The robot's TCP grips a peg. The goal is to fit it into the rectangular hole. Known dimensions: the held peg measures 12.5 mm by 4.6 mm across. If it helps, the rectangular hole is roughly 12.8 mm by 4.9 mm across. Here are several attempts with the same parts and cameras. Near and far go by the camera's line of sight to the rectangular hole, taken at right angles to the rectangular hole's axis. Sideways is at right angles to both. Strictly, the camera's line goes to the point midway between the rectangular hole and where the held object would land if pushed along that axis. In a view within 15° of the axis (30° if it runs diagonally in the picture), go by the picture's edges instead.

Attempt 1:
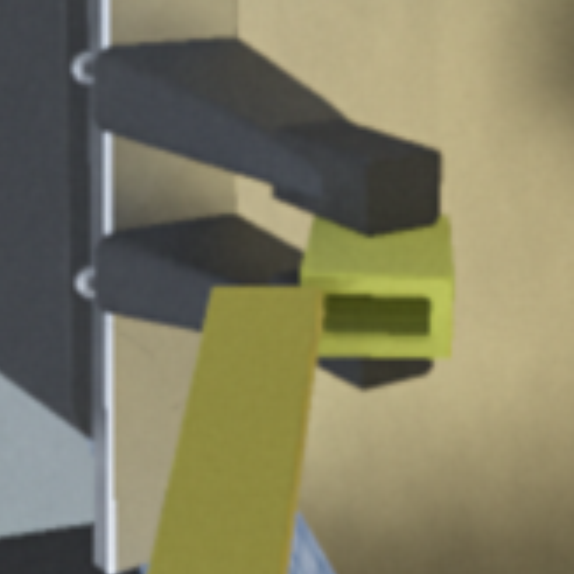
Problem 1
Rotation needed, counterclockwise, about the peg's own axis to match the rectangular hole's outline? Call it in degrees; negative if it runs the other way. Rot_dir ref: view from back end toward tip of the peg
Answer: -4
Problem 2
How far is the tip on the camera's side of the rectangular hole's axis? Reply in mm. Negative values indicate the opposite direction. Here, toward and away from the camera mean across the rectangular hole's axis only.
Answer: 0.5
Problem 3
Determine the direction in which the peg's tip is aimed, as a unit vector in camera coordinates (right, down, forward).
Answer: [0.01, -0.56, 0.83]

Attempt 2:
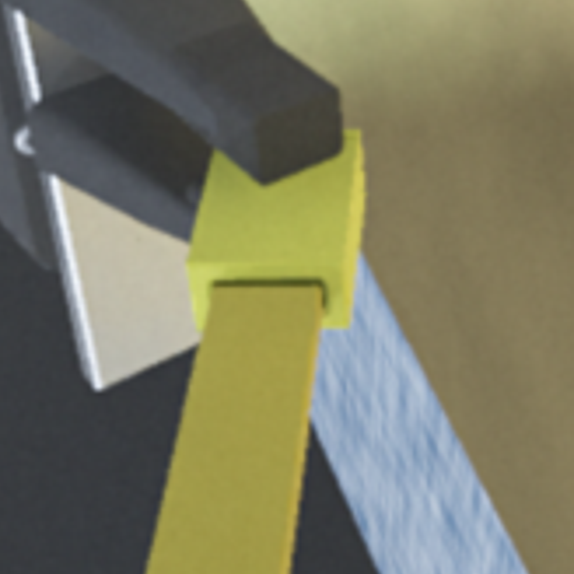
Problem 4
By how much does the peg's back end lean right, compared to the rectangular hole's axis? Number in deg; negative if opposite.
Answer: 0
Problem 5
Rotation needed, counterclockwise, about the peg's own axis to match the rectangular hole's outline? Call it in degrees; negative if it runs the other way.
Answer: 0
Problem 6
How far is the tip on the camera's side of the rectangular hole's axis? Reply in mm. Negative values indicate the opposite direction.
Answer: 0.0
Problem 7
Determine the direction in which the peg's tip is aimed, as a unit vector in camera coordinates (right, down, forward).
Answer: [0.01, -0.56, 0.83]

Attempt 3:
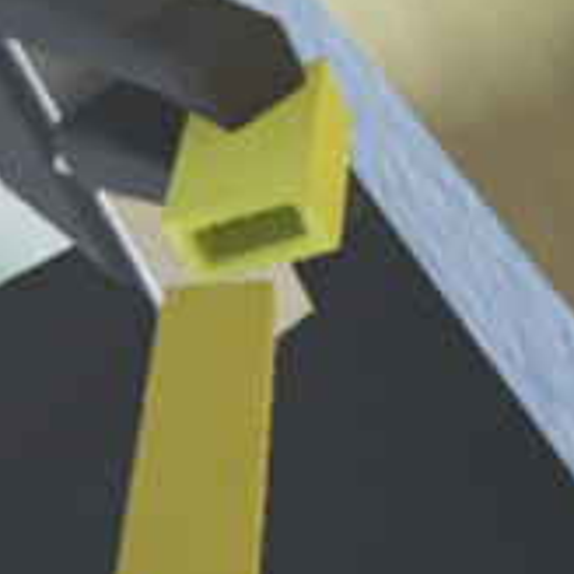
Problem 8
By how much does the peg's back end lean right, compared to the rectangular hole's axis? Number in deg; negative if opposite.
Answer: 3
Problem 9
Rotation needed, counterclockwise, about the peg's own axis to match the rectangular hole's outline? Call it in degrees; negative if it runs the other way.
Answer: 17
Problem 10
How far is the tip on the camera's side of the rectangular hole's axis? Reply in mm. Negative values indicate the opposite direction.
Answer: -5.3
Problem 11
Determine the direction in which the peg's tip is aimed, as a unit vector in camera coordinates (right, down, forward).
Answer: [-0.06, -0.57, 0.82]

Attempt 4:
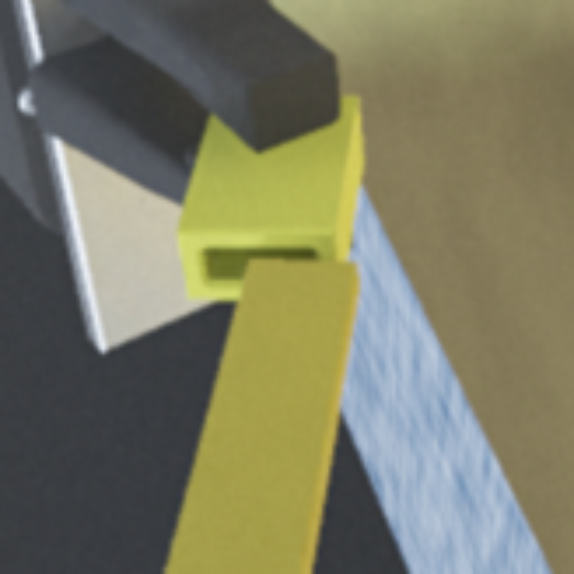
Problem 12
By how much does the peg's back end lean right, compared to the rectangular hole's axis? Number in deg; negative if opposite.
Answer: -1
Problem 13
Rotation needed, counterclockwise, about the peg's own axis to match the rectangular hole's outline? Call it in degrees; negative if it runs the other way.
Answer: 0
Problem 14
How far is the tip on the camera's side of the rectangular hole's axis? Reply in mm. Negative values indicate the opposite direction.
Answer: 1.2
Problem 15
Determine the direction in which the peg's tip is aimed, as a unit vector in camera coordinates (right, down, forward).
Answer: [0.06, -0.61, 0.79]

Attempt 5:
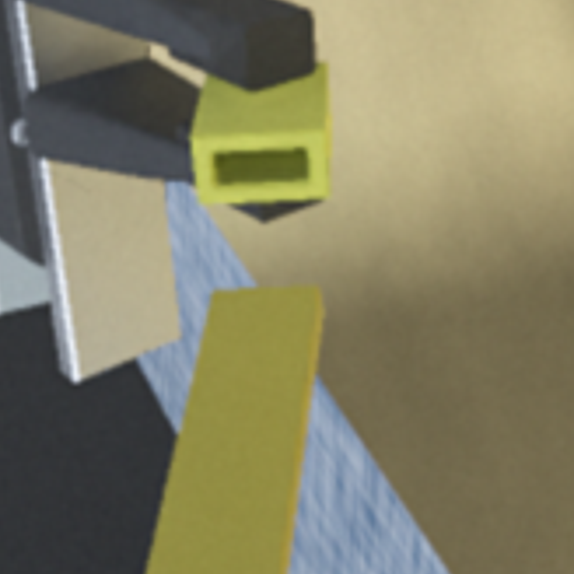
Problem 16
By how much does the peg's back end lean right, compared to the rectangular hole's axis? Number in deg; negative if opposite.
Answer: -3
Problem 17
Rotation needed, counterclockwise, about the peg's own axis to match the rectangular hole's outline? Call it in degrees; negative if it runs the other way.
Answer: -1
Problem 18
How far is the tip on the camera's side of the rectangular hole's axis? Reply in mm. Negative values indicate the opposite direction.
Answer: -0.9
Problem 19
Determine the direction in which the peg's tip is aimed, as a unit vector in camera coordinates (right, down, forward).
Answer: [0.01, -0.56, 0.83]

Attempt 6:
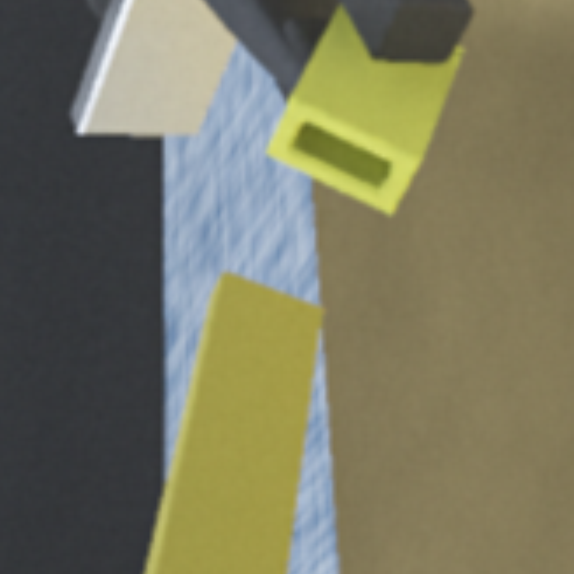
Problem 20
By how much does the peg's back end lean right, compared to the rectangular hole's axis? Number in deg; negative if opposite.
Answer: 9
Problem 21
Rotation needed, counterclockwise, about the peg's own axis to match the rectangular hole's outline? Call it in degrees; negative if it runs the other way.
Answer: 2
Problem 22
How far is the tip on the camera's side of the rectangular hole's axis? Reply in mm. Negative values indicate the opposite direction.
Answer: -3.8
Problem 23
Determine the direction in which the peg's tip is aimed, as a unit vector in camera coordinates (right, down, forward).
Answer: [0.01, -0.56, 0.83]

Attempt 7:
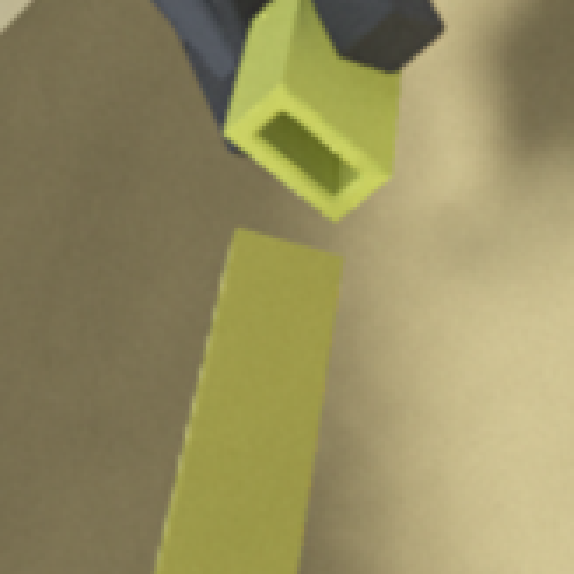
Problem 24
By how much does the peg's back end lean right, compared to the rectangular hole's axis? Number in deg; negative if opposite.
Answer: -1
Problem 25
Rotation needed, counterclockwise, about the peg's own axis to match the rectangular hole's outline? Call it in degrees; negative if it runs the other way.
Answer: -27
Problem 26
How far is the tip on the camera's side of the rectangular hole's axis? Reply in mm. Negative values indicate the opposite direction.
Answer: -3.6
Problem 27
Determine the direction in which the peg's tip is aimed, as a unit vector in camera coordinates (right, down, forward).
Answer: [0.04, -0.64, 0.77]
